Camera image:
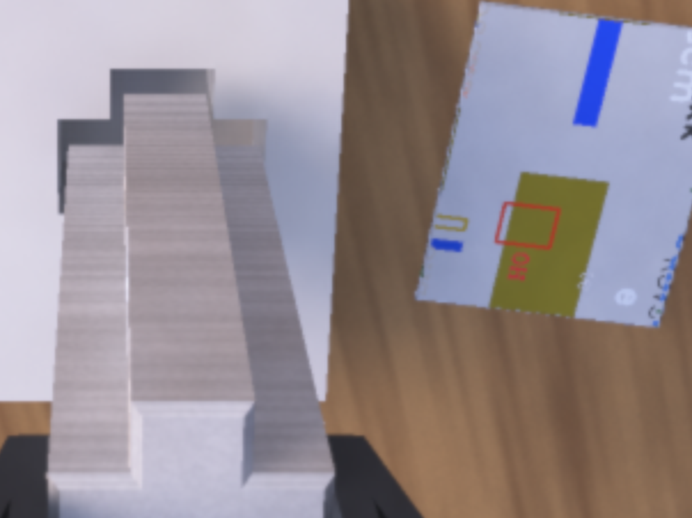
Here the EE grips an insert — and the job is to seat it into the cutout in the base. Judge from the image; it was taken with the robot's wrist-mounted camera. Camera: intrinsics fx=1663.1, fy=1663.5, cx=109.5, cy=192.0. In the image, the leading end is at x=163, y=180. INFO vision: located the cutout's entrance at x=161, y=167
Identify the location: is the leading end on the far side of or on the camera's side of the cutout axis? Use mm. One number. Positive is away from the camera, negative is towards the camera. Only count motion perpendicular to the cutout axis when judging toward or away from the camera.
-1.4

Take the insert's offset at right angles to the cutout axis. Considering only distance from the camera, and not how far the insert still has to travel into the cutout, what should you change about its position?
Move it farther from the camera

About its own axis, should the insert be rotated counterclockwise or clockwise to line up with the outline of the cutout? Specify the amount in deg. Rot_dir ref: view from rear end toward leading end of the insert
0.0°

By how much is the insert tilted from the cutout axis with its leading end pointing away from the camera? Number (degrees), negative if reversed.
+0.1

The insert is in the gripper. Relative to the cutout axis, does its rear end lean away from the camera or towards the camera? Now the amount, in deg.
Towards, 0.1°

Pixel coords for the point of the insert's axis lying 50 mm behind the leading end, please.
x=175, y=342

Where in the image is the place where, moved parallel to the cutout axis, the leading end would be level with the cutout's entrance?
x=161, y=158

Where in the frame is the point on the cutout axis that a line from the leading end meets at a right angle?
x=162, y=189
